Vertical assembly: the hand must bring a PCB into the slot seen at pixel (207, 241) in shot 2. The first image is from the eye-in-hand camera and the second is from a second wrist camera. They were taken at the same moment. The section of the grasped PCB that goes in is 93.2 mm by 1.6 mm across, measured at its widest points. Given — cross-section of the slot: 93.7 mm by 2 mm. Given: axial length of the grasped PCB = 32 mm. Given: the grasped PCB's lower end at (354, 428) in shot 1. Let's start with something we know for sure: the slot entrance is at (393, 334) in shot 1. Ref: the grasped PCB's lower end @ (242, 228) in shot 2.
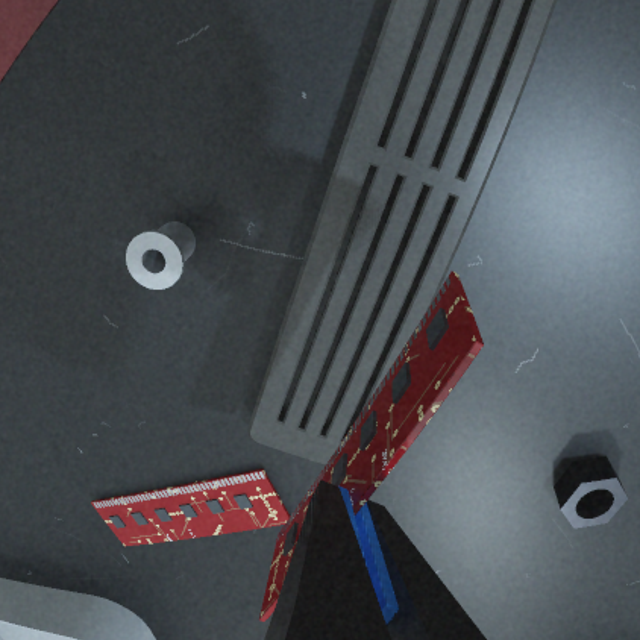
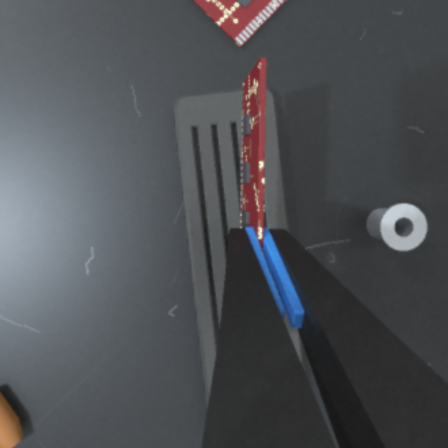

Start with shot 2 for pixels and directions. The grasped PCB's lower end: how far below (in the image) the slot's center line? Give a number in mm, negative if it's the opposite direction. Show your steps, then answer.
Leading end at (242, 228), slot at (207, 241)
Gap along the axis ≈ 43.4 mm
Pushed straight in, it lands at (225, 220)
Its miss has a component of 20.9 px toward the top of the picture
Scale that way ≈ 2.46 px/mm
Offset = 20.9 / 2.46 = 8.5 mm
So: -8.5
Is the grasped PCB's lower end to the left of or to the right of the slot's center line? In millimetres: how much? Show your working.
Leading end at (242, 228), slot at (207, 241)
Gap along the axis ≈ 43.4 mm
Pushed straight in, it lands at (225, 220)
Its miss has a component of 17.9 px right
Scale that way ≈ 2.46 px/mm
Offset = 17.9 / 2.46 = 7.3 mm
So: 7.3 mm right
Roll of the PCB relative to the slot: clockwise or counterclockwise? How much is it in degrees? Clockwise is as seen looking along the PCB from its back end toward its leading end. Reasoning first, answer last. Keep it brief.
Across its leading end, its midline runs from (240, 365) to (244, 90)
Matched to the slot, that would run from (257, 364) to (227, 91)
So it's rolled about 7° clockwise
So: 7 deg clockwise
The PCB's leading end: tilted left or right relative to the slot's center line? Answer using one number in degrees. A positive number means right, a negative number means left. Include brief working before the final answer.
Leading end at (242, 228)
30 mm back along its center line: (259, 236)
If it were straight, that would be at (260, 237)
The difference has a component of 0.8 px left
At about 3.76 px/mm, that's 0.8 / 3.76 = 0.2 mm
Its back end leans asin(0.2 / 30) = 0° that way
So: 0
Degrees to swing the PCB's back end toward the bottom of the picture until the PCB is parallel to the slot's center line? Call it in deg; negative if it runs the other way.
0
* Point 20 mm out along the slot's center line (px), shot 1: (395, 366)
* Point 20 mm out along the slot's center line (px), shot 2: (212, 247)
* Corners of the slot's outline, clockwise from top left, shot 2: (192, 131), (197, 131), (222, 350), (217, 351)
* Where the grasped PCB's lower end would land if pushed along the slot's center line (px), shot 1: (360, 345)
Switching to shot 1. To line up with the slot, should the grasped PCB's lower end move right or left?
Right
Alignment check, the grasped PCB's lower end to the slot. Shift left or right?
Right
